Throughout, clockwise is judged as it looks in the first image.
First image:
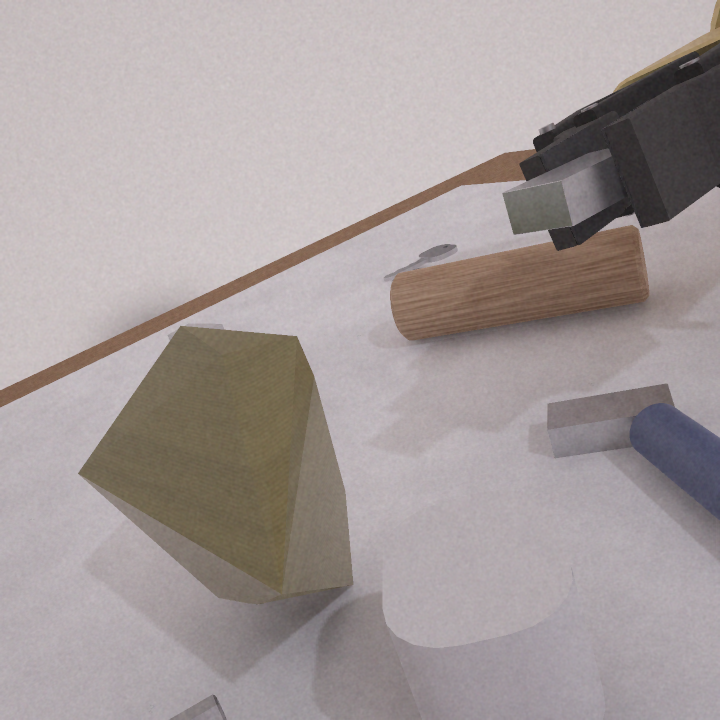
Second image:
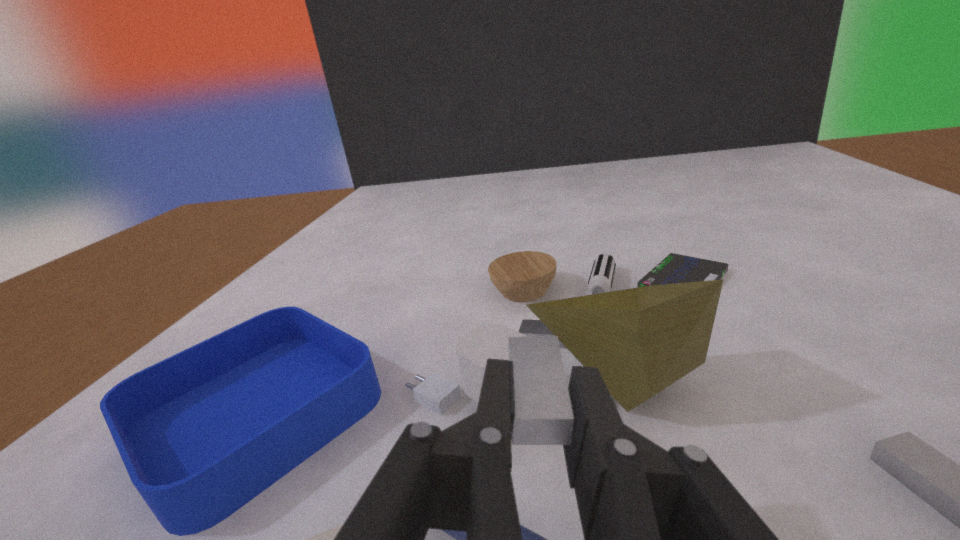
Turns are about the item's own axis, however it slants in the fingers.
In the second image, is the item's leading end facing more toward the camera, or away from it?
away

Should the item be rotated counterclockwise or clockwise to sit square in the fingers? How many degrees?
6.8 deg counterclockwise

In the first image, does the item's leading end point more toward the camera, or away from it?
toward
